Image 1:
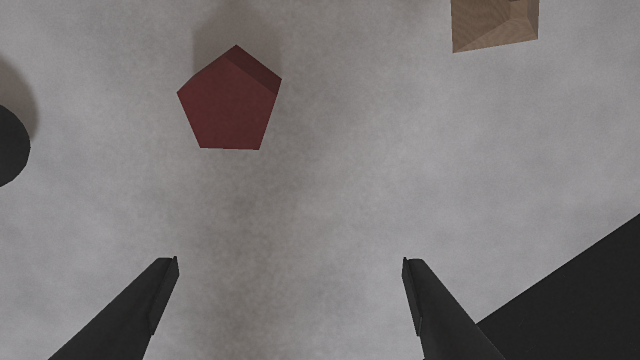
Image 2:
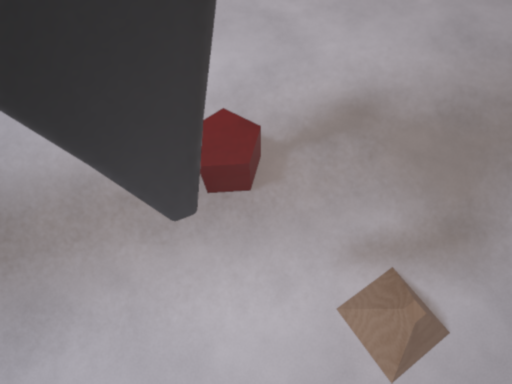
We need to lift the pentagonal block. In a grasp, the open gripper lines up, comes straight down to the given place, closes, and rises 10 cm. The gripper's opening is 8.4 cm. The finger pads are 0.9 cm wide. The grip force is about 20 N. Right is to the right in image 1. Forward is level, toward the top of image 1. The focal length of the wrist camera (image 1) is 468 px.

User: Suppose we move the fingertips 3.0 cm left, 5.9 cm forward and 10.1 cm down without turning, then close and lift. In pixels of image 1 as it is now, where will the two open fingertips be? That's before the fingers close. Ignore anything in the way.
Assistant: [157, 53] and [320, 54]

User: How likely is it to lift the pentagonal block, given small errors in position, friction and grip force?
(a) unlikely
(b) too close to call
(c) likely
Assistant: a
